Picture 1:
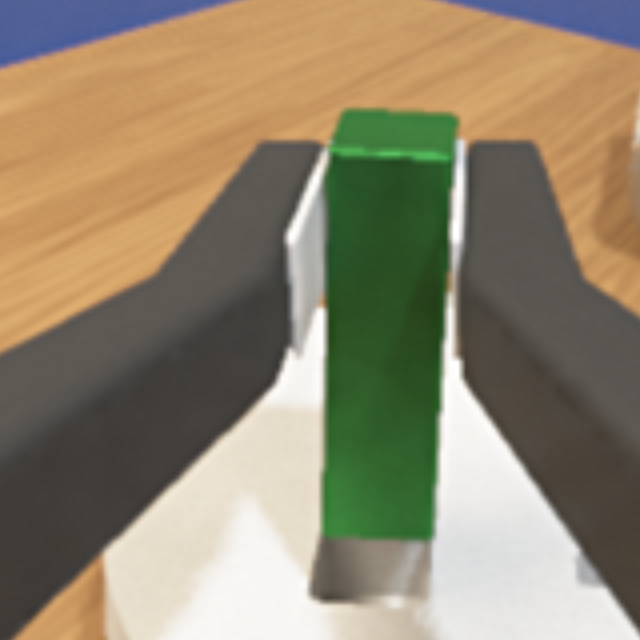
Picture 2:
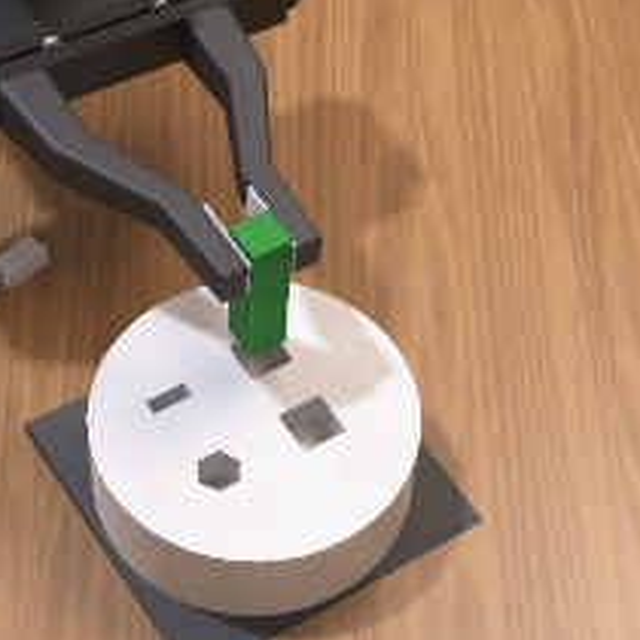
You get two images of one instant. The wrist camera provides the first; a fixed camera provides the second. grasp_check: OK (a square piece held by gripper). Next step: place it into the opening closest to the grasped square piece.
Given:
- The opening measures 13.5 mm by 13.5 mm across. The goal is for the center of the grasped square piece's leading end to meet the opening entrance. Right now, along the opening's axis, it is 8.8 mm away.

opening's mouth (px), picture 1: (373, 557)
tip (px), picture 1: (382, 499)
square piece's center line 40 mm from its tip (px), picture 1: (395, 165)
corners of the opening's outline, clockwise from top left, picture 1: (323, 512), (434, 518), (428, 609), (304, 602)
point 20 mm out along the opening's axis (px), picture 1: (380, 405)
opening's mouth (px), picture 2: (261, 353)
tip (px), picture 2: (257, 333)
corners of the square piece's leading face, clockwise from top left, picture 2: (226, 327), (264, 309), (288, 340), (249, 358)
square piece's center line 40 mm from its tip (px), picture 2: (260, 242)
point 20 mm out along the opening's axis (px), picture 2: (262, 311)
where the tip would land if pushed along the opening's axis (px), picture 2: (256, 351)
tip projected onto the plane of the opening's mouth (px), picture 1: (379, 565)
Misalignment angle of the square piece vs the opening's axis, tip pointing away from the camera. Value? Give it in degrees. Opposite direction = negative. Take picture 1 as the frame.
0.9
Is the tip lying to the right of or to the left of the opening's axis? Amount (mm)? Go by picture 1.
right, 0.7 mm
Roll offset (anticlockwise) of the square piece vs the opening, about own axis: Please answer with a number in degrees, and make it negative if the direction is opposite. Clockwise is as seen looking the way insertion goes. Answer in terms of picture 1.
0.0
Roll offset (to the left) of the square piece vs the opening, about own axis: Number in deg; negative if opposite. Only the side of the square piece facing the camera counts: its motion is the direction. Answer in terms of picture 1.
0.0
